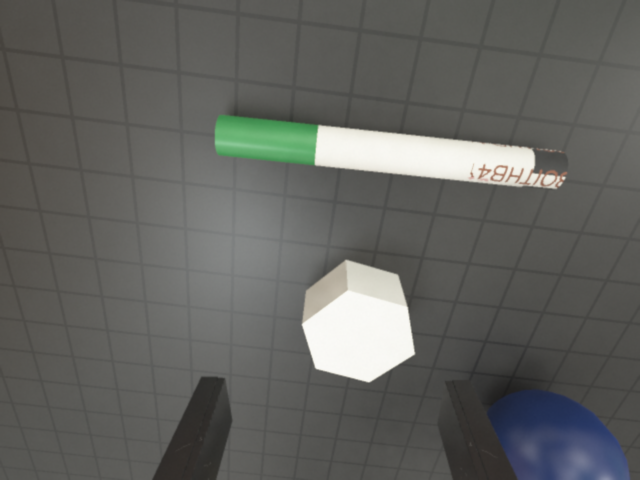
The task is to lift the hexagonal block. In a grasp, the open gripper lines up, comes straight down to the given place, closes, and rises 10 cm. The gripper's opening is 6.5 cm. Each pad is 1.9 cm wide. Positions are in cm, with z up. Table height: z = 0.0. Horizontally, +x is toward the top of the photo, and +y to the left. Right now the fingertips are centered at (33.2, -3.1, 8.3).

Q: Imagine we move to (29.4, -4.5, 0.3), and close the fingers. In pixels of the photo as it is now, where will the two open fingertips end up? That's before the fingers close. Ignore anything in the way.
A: (299, 330) and (420, 331)

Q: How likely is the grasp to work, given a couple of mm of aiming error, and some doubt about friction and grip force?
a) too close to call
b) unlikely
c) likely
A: c

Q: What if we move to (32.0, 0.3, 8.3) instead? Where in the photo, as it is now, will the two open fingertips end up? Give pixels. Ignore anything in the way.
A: (129, 423) and (327, 426)
